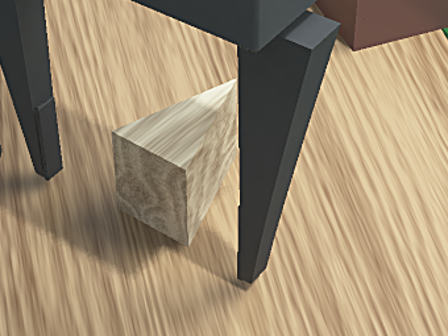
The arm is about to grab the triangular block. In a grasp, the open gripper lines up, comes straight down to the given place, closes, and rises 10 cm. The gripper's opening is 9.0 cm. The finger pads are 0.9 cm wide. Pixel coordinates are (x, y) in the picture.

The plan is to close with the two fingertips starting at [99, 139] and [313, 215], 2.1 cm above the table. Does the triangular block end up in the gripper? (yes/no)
yes
